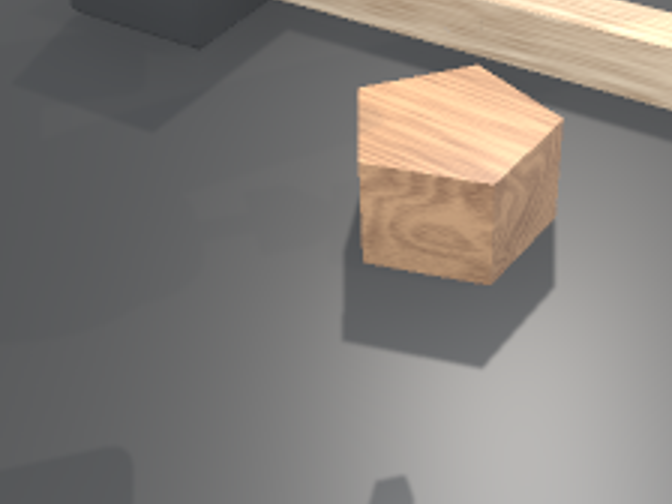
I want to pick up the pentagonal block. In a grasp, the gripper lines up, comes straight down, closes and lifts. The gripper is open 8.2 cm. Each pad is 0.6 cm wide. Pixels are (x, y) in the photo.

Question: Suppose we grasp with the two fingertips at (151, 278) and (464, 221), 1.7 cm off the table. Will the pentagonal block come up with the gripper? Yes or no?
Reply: No
